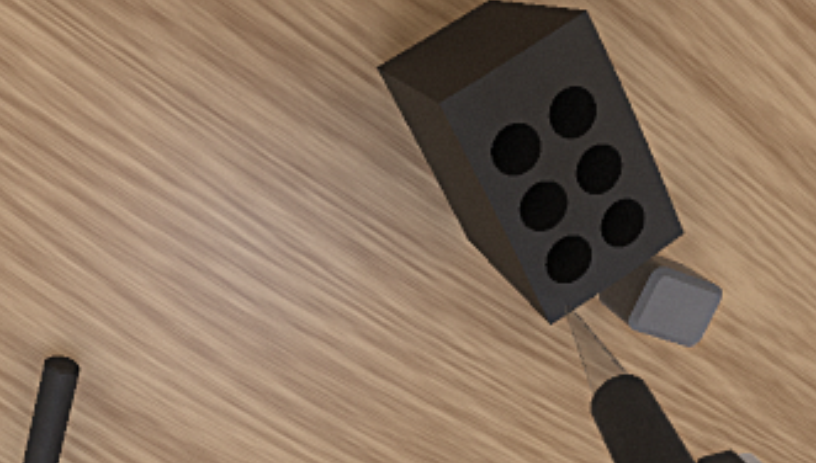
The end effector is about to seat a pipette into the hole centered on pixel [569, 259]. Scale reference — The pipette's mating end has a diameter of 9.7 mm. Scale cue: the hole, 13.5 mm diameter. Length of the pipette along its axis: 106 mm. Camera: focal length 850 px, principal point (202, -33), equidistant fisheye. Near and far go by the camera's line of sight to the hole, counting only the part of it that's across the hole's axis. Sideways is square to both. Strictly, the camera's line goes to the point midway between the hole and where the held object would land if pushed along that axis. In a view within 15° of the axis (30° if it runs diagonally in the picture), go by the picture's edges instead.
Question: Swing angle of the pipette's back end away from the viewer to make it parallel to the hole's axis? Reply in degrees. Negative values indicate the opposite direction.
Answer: 8
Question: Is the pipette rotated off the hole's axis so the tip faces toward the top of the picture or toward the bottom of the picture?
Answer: up
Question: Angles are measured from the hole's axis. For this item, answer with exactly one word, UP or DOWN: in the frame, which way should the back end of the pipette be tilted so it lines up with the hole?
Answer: UP
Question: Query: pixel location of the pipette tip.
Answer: (567, 308)
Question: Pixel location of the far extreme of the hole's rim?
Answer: (584, 273)
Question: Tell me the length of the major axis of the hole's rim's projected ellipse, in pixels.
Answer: 53 px
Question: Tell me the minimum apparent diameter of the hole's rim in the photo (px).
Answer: 42 px
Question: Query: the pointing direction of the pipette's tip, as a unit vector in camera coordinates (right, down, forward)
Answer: [0.19, 0.00, 0.98]
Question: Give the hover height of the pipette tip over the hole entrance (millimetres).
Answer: 6.8 mm
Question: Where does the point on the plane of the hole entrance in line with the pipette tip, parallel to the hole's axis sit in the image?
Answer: (557, 298)
